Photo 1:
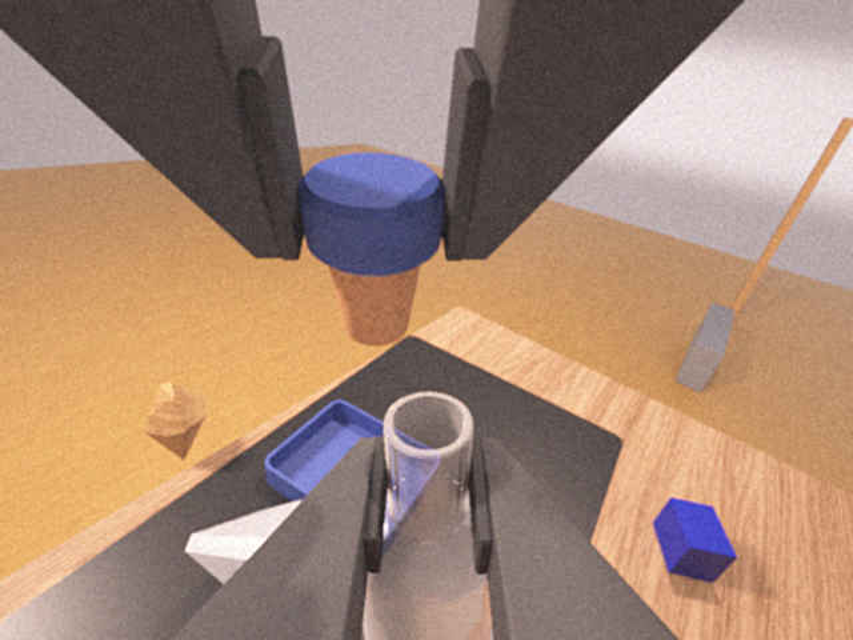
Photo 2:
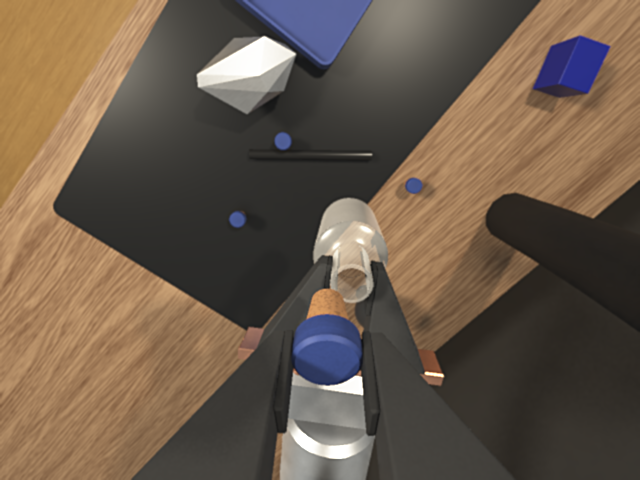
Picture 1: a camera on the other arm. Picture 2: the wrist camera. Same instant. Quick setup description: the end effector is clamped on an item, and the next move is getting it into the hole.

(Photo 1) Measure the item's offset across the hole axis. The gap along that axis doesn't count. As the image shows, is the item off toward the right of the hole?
No

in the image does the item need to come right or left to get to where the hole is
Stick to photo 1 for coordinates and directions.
right

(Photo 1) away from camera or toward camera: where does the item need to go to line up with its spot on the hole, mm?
toward camera, 2.8 mm

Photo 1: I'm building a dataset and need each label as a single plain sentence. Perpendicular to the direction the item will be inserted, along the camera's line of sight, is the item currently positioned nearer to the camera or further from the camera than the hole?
It is positioned further from the camera.

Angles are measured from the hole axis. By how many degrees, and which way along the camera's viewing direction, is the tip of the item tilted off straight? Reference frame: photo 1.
10° away from the camera

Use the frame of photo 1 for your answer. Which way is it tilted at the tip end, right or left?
left

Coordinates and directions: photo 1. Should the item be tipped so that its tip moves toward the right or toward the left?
Its tip should move toward the right.
